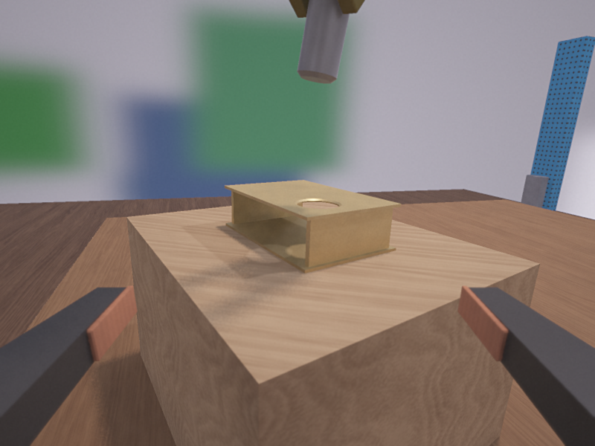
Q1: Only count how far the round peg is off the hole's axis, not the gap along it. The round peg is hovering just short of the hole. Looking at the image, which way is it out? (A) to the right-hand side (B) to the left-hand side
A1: B

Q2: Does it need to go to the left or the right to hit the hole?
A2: right

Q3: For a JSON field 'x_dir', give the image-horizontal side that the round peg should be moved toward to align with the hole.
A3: right

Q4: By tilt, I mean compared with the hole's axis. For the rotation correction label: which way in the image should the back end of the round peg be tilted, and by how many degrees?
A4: Left, 9°
